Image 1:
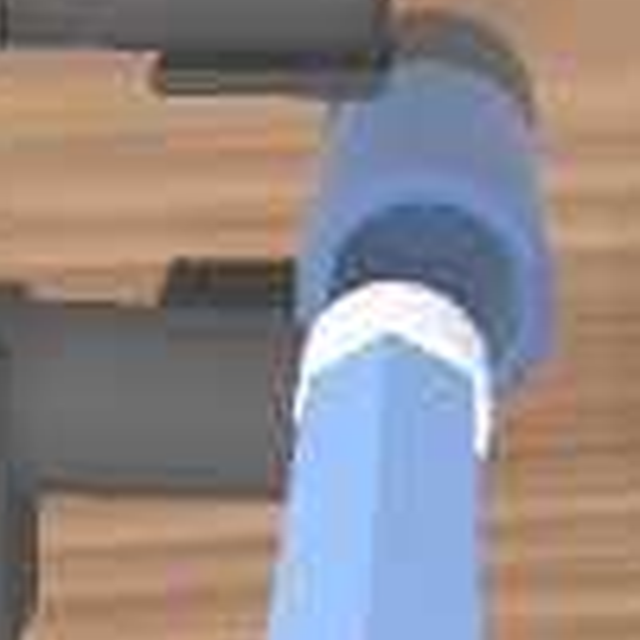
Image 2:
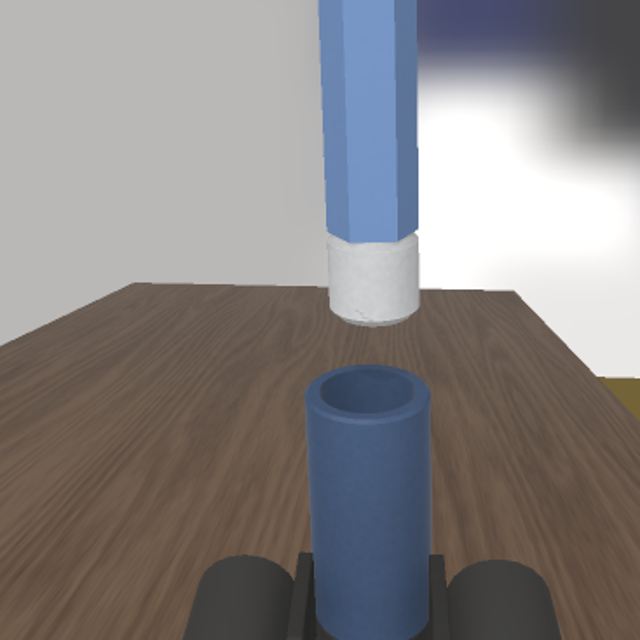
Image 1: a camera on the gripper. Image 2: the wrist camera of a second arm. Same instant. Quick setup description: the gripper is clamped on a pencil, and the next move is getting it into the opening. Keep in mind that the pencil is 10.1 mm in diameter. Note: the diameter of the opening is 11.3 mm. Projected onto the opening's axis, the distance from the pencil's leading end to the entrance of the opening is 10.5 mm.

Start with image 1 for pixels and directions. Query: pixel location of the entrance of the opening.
(424, 295)
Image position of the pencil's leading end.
(395, 367)
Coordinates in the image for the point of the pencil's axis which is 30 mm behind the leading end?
(383, 561)
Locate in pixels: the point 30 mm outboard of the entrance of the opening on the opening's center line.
(418, 465)
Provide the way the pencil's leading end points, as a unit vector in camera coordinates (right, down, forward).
[0.11, -0.11, 0.99]
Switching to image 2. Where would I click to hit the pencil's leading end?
(374, 312)
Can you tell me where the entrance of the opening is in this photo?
(367, 390)
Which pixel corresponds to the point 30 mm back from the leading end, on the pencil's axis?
(368, 44)
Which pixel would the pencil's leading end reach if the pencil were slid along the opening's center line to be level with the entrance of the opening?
(376, 396)
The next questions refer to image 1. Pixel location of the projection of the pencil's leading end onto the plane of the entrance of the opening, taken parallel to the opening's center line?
(399, 313)
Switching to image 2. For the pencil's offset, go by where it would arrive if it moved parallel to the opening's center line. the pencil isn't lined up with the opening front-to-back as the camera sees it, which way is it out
forward, toward the camera
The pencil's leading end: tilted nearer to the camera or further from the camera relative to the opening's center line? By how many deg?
0°
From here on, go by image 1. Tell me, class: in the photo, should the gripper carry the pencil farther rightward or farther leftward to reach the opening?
It should carry it farther rightward.
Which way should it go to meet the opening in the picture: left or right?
Right
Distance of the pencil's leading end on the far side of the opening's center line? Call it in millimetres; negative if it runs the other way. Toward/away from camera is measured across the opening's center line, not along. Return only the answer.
1.2
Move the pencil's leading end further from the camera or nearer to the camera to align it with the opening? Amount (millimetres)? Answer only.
nearer, 1.2 mm
